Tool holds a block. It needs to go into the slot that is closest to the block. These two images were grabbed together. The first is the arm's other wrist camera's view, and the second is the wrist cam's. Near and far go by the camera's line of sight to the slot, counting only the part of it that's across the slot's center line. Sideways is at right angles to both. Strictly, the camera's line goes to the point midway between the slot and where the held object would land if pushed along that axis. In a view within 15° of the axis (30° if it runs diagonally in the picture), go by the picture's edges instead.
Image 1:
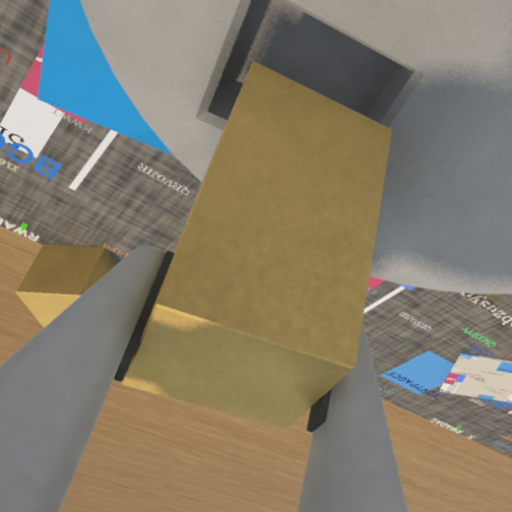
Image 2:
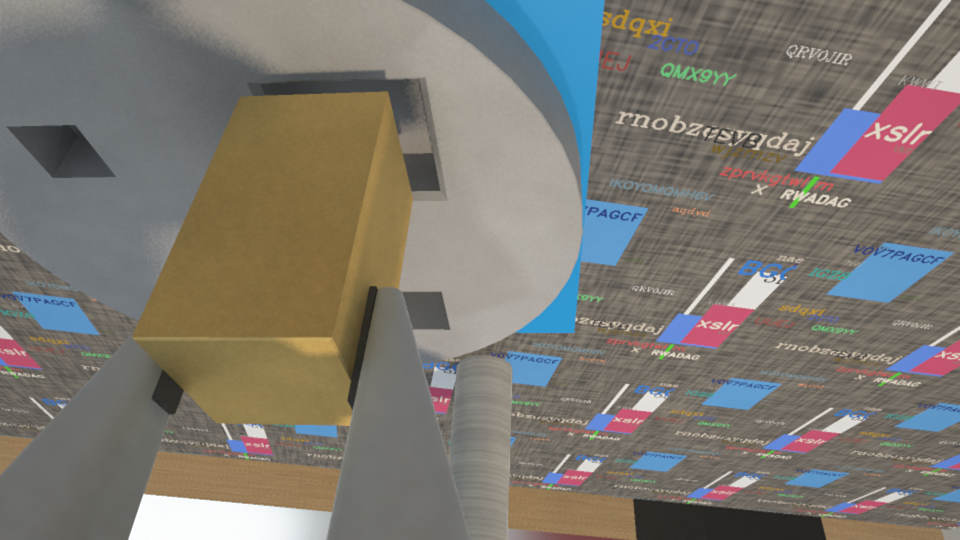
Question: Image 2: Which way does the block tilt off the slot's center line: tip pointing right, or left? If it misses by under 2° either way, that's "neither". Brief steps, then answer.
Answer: Tip at (333, 150)
50 mm back along its center line: (284, 322)
If it were straight, that would be at (287, 327)
The difference has a component of 3.2 px left
At about 5.21 px/mm, that's 3.2 / 5.21 = 0.6 mm
Its back end leans asin(0.6 / 50) = 1° that way, so its tip points right
Final answer: neither
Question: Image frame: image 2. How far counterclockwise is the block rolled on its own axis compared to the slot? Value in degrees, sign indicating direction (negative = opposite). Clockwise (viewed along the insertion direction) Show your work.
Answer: Across its tip, its midline runs from (266, 152) to (401, 148)
Matched to the slot, that would run from (266, 152) to (401, 149)
So it's rolled about 0°
Final answer: 0
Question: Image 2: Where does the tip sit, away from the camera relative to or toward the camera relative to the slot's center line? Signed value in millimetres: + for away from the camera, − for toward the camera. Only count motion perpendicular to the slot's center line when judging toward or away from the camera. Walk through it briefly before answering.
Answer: Image 2: tip at (333, 150), slot at (356, 147)
Image 1: tip at (299, 142), slot at (305, 97)
Let g be the gap along the axis, d the offset away from image 2's camera, and s the offset to the right in image 2
s ≈ -5.3 mm
In image 2 it looks 2.3 mm out along the axis: 0.72 g + 0.7 d + 0.02 s = 2.3
In image 1 it looks 11.1 mm out along the axis: 0.62 g - 0.65 d - 0.44 s = 11.1
Solving: g = 8.5 mm, d = -5.3 mm
Final answer: -5.3
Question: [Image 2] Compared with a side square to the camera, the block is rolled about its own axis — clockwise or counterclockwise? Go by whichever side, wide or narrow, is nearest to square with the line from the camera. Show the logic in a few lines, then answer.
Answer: Across its tip, its midline runs from (266, 152) to (401, 148)
Square to the camera, that would run from (262, 128) to (400, 171)
So it's rolled about 26° counterclockwise
Final answer: Counterclockwise
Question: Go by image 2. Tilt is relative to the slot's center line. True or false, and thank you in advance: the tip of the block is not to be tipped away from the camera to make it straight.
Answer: True
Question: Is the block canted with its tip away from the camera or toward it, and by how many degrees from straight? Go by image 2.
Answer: Tip away from the camera, 2°
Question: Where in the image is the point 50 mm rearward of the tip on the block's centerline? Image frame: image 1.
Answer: (250, 312)
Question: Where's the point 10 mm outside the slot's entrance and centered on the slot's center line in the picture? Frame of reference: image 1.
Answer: (298, 122)
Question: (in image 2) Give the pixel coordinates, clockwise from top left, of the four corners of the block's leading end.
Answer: (240, 95), (388, 90), (413, 197), (288, 200)
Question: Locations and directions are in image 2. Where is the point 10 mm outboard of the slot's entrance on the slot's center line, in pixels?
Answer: (350, 174)
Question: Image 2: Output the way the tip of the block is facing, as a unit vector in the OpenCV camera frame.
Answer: [0.05, -0.79, 0.60]
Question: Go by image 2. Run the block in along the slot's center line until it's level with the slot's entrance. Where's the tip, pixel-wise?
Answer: (339, 126)
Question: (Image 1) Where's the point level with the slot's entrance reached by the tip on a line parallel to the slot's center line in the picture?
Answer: (305, 121)
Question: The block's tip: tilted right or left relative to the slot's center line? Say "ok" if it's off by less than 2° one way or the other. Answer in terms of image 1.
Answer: ok
